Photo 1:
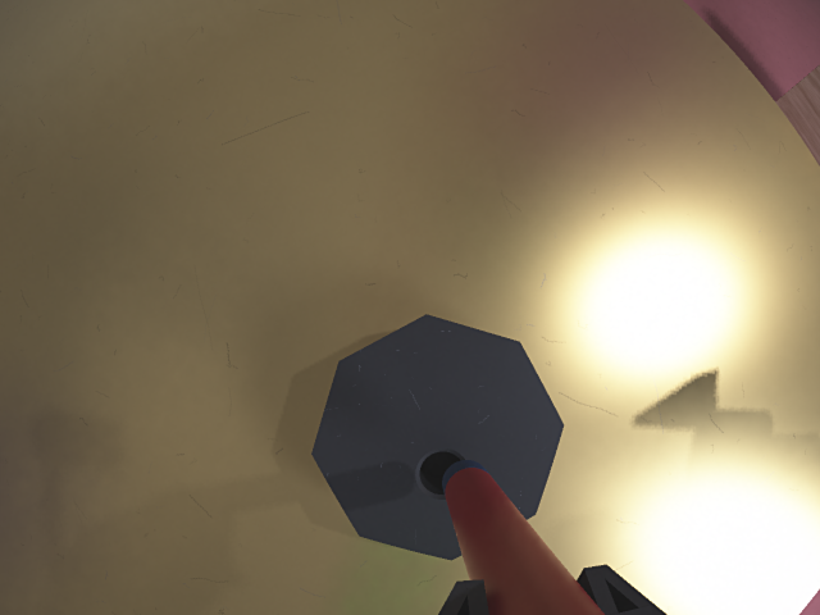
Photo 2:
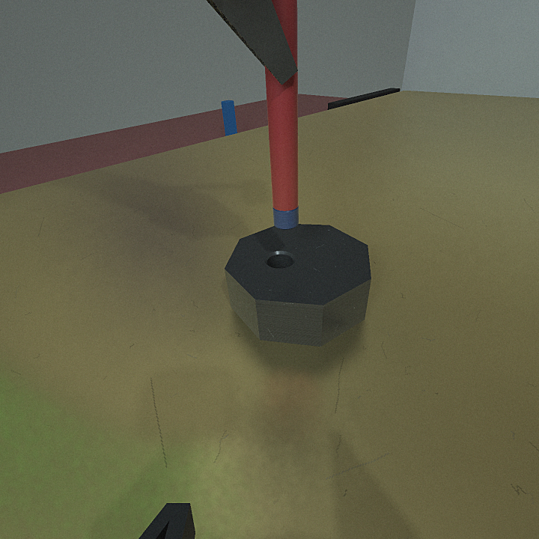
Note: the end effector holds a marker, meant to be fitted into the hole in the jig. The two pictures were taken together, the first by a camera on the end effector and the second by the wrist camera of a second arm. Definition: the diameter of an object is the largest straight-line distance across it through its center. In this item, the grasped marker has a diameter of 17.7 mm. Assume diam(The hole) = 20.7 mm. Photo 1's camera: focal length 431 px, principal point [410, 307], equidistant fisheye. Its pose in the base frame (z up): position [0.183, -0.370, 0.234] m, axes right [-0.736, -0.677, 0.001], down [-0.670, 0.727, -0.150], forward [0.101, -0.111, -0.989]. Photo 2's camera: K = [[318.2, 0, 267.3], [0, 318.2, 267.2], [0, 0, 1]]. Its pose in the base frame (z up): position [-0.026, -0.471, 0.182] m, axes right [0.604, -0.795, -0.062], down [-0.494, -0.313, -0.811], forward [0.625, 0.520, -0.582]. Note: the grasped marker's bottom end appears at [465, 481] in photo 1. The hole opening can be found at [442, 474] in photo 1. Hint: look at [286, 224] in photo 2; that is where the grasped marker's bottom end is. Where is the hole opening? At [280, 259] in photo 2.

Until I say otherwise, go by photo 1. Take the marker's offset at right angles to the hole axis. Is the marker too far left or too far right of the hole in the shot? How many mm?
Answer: Right, 6.0 mm
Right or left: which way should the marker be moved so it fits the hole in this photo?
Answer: left
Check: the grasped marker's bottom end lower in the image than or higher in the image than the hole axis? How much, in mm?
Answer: higher, 4.9 mm
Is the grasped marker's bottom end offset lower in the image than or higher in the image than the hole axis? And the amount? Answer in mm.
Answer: higher, 4.9 mm
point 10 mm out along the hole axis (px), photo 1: [444, 479]
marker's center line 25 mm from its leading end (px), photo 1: [475, 500]
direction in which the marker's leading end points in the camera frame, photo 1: [0.00, 0.15, 0.99]
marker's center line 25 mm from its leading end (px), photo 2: [285, 190]
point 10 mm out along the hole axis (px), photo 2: [279, 248]
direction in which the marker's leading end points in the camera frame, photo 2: [0.06, 0.81, 0.58]
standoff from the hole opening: 33.7 mm
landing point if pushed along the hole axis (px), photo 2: [287, 263]
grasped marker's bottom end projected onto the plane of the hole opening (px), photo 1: [456, 463]
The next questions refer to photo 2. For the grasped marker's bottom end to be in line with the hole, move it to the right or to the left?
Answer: left
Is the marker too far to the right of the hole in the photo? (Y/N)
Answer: Y
